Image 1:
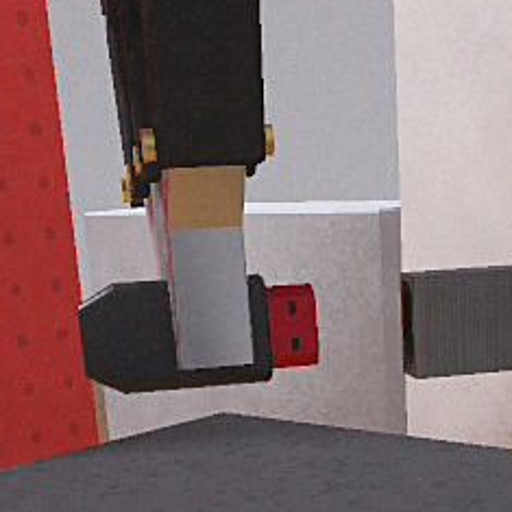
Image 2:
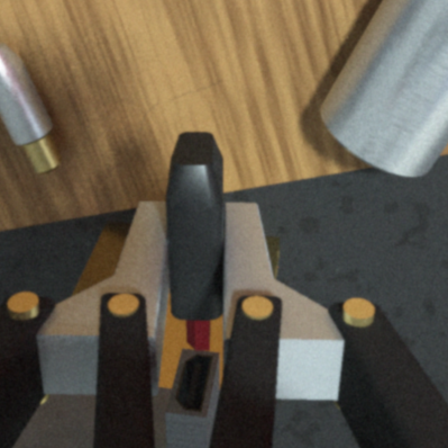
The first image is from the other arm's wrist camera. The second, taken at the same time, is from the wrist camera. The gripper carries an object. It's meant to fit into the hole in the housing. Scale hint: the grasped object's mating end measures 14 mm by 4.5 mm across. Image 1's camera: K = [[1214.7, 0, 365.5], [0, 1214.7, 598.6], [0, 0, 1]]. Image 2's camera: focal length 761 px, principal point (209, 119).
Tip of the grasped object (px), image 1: (314, 324)
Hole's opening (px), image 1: (408, 325)
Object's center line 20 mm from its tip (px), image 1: (201, 332)
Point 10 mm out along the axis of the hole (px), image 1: (354, 330)
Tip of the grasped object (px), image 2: (199, 325)
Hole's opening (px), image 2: (193, 381)
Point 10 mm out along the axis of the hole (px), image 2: (193, 345)
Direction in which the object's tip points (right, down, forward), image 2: [0.01, 0.89, 0.46]
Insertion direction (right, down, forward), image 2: [0.00, 0.89, 0.46]
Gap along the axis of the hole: 16.7 mm
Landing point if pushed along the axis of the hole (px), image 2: (199, 387)
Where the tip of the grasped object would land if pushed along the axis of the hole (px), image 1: (405, 317)

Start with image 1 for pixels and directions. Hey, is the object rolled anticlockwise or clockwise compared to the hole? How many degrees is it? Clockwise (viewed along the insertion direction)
8° anticlockwise

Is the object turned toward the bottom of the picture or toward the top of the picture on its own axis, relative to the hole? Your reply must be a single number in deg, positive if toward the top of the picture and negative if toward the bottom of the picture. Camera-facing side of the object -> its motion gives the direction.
8

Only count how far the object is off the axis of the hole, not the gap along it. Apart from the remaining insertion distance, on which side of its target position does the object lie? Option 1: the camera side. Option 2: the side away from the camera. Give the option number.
2

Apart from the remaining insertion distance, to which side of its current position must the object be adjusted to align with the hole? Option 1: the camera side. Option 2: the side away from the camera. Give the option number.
1
